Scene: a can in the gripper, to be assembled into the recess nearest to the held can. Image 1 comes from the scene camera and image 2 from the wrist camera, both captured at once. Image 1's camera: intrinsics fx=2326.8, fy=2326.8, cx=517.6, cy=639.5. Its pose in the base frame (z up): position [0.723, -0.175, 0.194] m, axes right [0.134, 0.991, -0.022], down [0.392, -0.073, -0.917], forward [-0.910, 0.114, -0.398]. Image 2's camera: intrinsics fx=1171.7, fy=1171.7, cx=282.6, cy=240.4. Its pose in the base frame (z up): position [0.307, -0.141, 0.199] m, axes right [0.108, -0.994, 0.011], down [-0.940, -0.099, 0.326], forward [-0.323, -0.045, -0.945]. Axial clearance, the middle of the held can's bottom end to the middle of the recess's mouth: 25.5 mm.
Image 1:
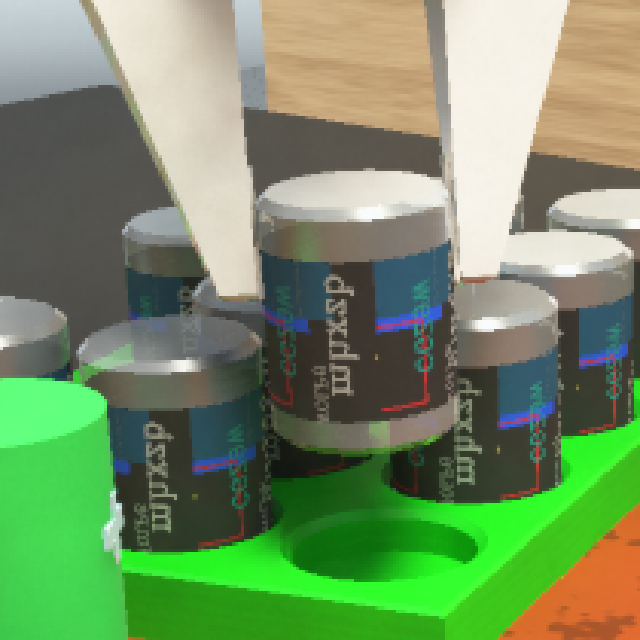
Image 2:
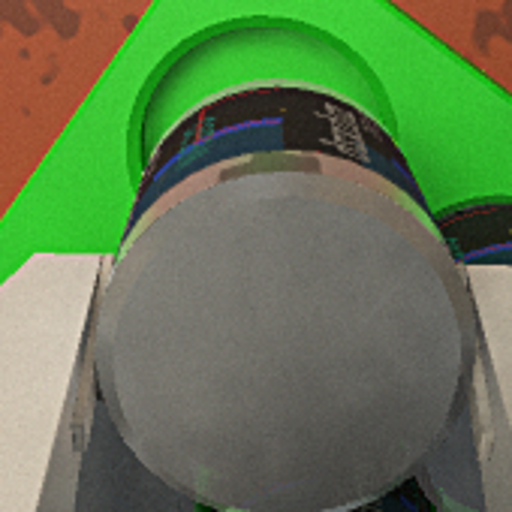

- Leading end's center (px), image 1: [367, 427]
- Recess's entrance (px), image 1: [384, 543]
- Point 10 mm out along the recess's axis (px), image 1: [382, 499]
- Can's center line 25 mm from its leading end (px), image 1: [359, 311]
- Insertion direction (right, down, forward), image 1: [0.02, 0.92, 0.40]
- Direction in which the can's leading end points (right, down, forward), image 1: [0.04, 0.91, 0.40]
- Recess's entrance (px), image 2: [262, 153]
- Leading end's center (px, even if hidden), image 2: [277, 212]
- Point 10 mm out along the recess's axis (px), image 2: [262, 169]
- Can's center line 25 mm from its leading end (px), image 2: [281, 274]
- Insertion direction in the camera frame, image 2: [-0.01, -0.33, 0.95]
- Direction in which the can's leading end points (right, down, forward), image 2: [-0.03, -0.32, 0.95]
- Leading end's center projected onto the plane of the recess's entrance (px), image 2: [276, 164]
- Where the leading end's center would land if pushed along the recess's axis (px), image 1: [372, 541]
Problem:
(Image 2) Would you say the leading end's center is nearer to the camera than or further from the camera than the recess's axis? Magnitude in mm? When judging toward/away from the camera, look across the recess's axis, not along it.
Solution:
Further, 1.9 mm
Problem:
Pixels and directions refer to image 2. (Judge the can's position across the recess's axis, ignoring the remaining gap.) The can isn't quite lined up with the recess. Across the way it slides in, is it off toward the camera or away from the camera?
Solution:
away
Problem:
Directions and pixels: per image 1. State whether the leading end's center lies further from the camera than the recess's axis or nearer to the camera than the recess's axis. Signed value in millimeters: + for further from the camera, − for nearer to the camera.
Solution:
1.5
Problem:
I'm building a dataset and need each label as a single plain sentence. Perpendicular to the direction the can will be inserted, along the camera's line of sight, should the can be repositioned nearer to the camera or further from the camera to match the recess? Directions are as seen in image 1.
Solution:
It should be repositioned nearer to the camera.
